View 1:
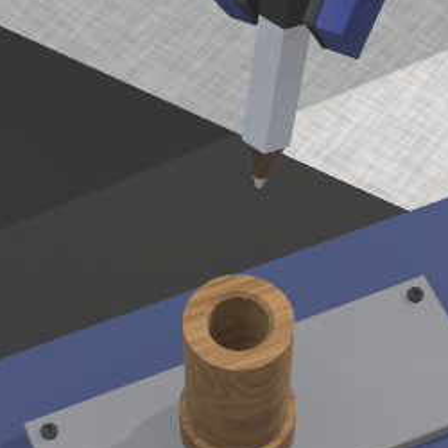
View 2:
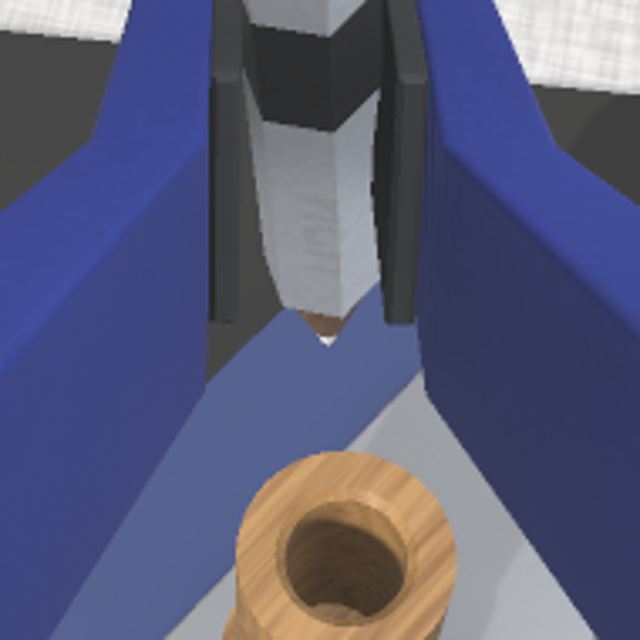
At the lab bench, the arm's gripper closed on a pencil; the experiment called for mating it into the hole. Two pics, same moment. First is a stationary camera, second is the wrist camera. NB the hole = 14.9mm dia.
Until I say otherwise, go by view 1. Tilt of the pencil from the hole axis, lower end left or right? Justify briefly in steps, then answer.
Lower end at (258, 186)
50 mm back along its center line: (285, 14)
If it were straight, that would be at (263, 15)
The difference has a component of 22.5 px right
At about 5.69 px/mm, that's 22.5 / 5.69 = 4.0 mm
Its upper end leans asin(4.0 / 50) = 5° that way, so its lower end points left
=> left
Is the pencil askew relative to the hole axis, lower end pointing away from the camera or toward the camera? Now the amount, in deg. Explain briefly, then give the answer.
Lower end at (258, 186)
50 mm back along its center line: (285, 14)
If it were straight, that would be at (263, 15)
The difference has a component of 1.9 px away from the camera
At about 4.26 px/mm, that's 1.9 / 4.26 = 0.4 mm
Its upper end leans asin(0.4 / 50) = 0° that way
=> 0°
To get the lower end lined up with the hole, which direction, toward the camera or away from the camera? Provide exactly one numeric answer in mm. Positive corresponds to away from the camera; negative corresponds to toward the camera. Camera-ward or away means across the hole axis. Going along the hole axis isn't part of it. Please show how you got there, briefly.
View 1: lower end at (258, 186), hole at (238, 321)
View 2: lower end at (328, 339), hole at (346, 556)
Let g be the gap along the axis, d the offset away from view 1's camera, and s the offset to the right in view 1
s ≈ 3.8 mm
In view 1 it looks 27.6 mm out along the axis: 0.52 g + 0.85 d - 0.01 s = 27.6
In view 2 it looks 19.8 mm out along the axis: 0.33 g - 0.8 d - 0.51 s = 19.8
Solving: g = 58.3 mm, d = -3.1 mm
=> 3.1
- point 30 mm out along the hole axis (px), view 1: (239, 250)
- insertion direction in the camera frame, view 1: [0.02, 0.51, 0.86]
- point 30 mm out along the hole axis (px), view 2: (360, 463)
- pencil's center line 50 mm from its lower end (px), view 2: (312, 85)
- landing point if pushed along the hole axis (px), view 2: (307, 542)
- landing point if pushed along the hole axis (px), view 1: (254, 333)
